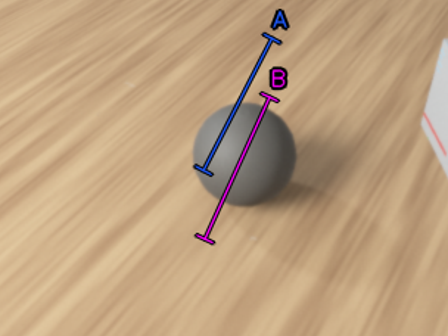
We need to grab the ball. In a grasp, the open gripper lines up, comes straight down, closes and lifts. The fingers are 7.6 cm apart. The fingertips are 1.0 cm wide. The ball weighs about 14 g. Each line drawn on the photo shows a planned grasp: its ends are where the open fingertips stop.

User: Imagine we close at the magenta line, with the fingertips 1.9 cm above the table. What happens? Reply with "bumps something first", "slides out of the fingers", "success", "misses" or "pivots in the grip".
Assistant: success
